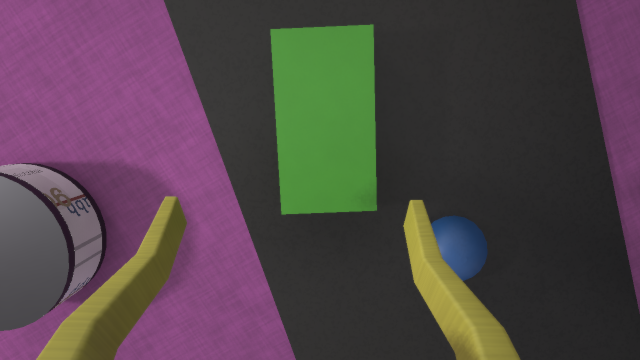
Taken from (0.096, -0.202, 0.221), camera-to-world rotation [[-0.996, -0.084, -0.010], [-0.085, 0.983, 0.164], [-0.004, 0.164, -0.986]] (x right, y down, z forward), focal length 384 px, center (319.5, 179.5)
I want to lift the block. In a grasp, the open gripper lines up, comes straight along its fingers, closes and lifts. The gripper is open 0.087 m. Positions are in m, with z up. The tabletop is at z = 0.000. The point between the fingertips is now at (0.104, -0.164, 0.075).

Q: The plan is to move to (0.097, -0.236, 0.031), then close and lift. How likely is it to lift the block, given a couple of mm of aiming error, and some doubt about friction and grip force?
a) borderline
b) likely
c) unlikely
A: a

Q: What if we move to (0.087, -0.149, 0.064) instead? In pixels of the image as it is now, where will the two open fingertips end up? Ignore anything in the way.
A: (230, 243) and (435, 246)

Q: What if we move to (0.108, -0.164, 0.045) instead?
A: (195, 194) and (382, 196)
